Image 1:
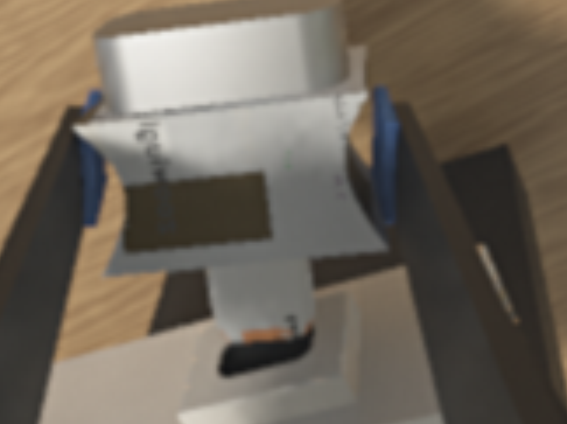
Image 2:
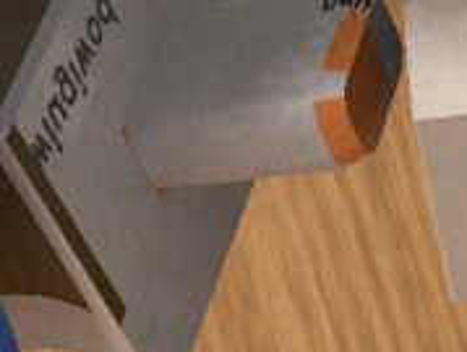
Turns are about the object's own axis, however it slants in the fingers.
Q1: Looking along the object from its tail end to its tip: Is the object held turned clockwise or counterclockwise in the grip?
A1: clockwise
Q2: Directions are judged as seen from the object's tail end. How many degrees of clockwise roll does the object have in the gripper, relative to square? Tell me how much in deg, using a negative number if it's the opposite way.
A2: 6
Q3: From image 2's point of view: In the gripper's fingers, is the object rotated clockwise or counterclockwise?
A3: counterclockwise
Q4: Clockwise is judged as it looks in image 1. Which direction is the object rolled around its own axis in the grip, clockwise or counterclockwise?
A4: clockwise
